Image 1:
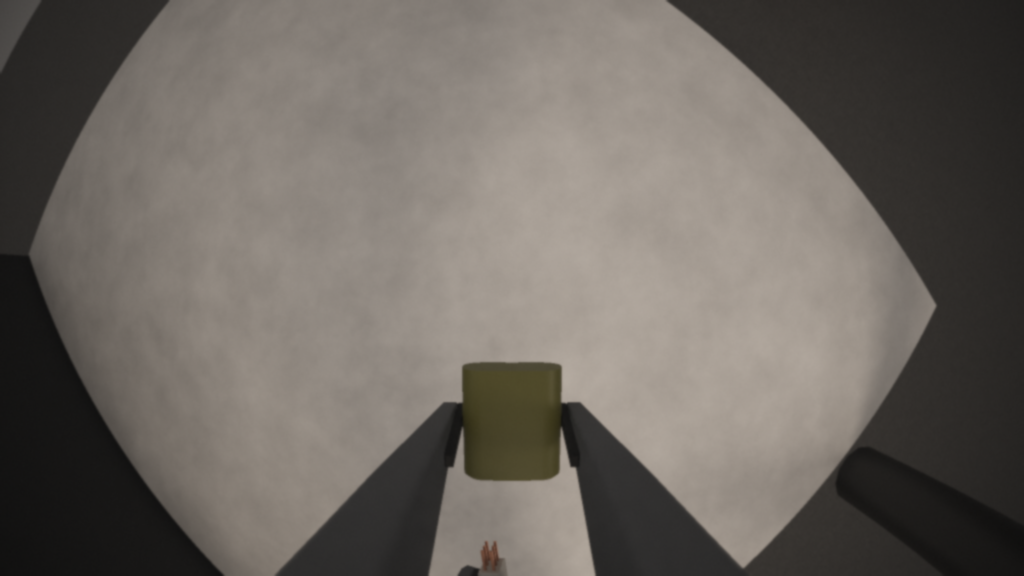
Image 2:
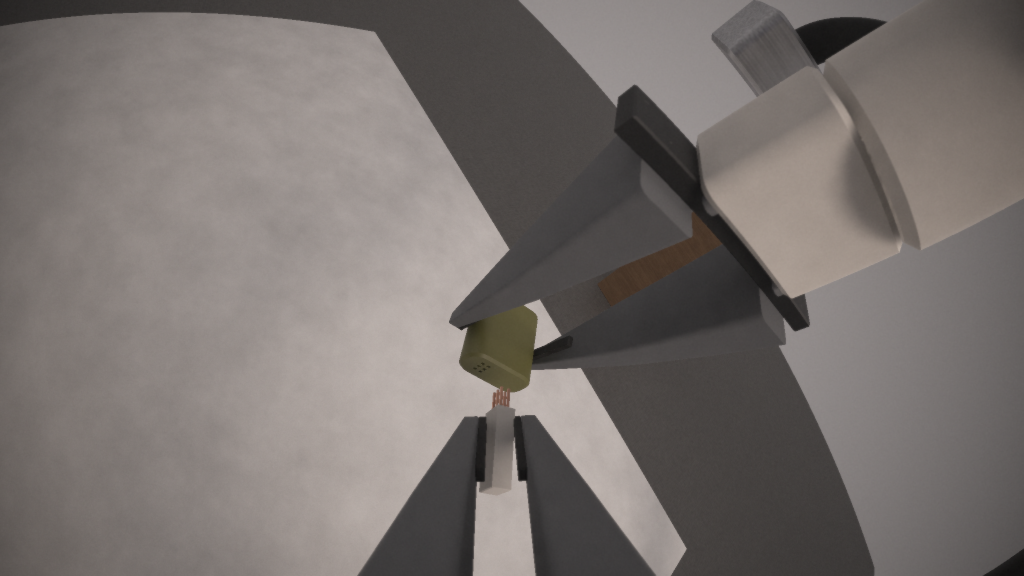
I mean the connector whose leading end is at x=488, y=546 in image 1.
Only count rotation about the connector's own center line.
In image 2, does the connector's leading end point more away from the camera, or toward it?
away
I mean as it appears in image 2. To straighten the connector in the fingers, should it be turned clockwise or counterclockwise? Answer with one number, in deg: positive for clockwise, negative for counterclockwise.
-28
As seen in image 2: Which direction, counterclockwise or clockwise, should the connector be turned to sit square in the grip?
counterclockwise
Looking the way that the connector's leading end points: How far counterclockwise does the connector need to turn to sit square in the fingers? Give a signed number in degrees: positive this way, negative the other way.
28
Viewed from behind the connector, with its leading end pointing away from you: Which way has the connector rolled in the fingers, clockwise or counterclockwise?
clockwise
